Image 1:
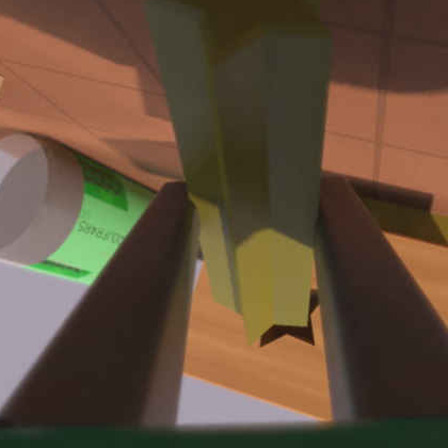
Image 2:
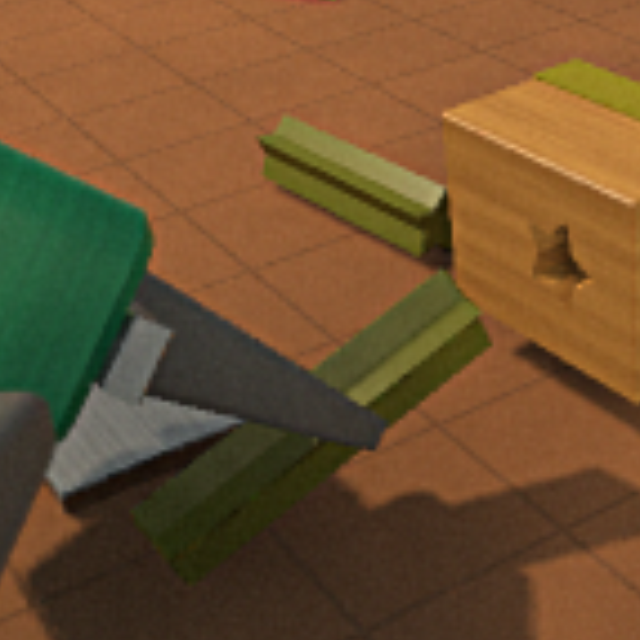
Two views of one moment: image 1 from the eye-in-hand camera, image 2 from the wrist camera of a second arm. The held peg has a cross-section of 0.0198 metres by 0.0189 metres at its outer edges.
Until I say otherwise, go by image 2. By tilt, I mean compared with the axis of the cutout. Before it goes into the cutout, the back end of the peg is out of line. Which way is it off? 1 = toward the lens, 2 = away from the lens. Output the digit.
2
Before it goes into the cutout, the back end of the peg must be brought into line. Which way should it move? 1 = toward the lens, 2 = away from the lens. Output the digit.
1
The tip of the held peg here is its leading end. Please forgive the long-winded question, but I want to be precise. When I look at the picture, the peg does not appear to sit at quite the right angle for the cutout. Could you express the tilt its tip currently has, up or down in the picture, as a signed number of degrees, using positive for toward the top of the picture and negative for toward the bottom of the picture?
+14°
